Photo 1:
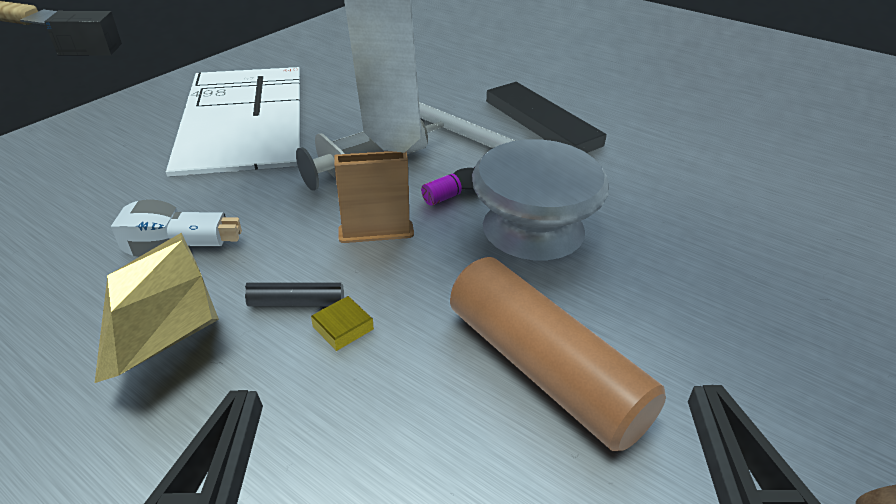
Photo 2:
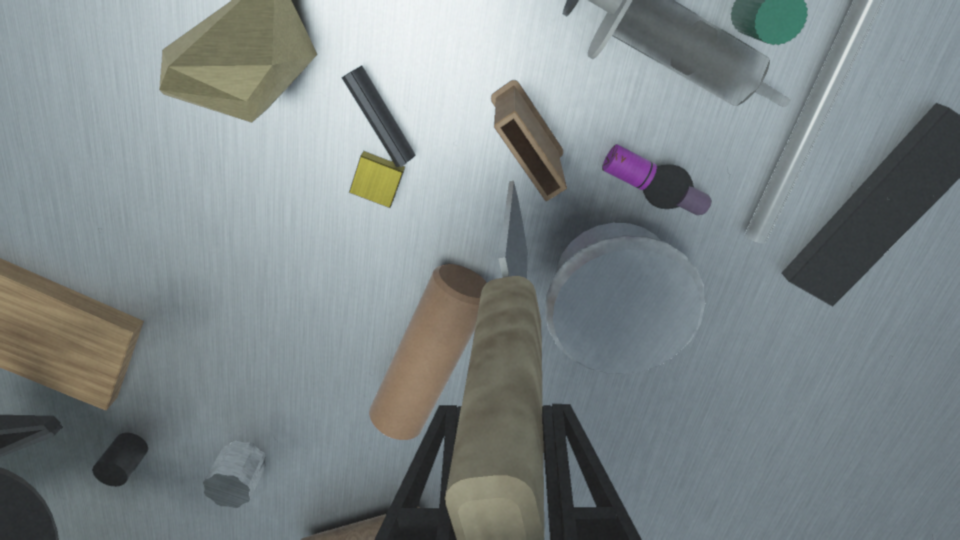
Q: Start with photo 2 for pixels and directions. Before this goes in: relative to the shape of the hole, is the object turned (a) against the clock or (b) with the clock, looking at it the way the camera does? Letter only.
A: b
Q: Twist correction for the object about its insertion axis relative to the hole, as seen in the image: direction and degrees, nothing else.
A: counterclockwise 23°
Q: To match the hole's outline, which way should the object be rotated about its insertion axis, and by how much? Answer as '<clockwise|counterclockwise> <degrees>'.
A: counterclockwise 23
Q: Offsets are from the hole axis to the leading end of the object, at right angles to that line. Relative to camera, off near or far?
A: Far
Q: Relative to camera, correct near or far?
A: Near
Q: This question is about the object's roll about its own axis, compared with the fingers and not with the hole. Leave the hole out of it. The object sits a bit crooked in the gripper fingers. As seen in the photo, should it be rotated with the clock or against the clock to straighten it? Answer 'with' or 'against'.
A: with
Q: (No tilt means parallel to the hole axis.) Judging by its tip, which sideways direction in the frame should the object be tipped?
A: Left
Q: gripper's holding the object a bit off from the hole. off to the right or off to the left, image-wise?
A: to the left
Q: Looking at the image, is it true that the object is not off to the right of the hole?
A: Yes
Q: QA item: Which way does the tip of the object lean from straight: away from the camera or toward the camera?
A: The tip leans 3° away from the camera.
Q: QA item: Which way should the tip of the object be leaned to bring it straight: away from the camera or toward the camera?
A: The tip should be leaned 3° toward the camera.
